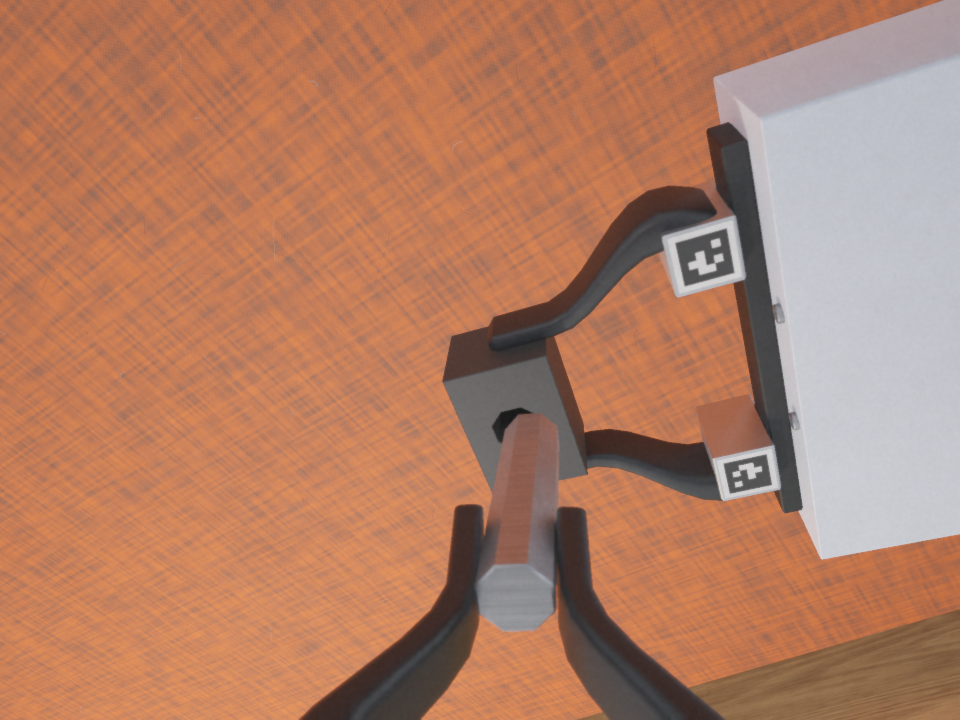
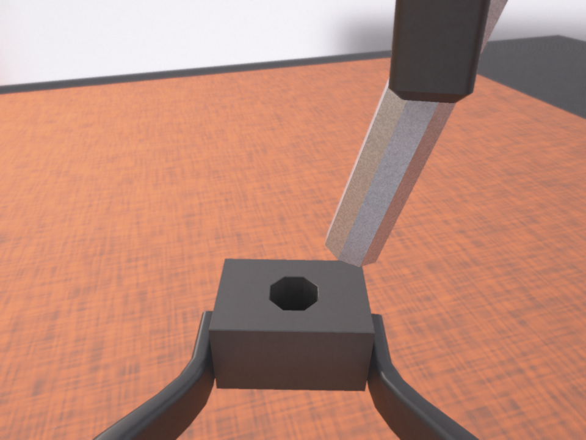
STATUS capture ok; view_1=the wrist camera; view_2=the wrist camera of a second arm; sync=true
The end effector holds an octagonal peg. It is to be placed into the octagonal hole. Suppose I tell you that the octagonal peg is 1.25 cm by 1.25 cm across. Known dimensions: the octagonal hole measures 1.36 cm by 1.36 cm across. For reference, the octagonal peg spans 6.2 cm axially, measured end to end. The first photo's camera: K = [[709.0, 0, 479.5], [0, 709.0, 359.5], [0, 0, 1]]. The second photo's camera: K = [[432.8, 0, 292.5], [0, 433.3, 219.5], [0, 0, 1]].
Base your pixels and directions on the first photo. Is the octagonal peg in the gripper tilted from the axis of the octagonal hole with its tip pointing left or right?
Right
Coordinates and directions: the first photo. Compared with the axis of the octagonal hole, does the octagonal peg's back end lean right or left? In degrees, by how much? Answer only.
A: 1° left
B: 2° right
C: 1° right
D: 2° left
D
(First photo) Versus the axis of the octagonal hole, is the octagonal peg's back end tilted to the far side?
No
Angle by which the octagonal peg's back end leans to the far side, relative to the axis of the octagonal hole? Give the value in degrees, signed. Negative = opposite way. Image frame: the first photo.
-14
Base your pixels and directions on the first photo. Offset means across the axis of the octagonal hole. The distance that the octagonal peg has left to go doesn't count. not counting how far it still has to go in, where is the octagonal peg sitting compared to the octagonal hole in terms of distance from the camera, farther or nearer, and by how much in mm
nearer, 15 mm
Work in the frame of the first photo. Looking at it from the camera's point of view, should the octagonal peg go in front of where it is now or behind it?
behind
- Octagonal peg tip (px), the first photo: [532, 437]
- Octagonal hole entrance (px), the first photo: [518, 428]
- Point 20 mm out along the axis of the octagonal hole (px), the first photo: [516, 477]
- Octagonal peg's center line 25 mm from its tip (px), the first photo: [526, 487]
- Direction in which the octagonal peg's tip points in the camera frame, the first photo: [0.11, -0.31, 0.94]
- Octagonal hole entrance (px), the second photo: [293, 292]
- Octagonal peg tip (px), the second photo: [350, 248]
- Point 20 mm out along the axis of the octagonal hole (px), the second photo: [295, 234]
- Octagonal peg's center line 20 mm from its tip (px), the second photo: [382, 177]
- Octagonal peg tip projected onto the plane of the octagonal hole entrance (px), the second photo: [343, 314]
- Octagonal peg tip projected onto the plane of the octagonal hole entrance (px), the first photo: [533, 384]
